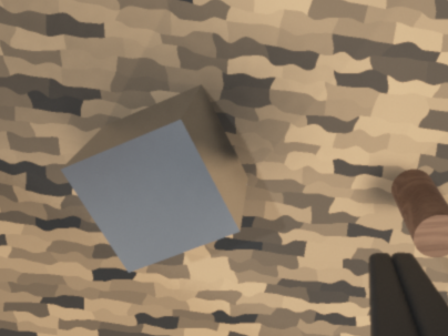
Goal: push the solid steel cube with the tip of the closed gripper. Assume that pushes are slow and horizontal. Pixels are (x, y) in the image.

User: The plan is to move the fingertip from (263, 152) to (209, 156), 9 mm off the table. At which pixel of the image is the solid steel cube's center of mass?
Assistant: (166, 174)

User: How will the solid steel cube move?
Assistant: It slides along with almost no turn.
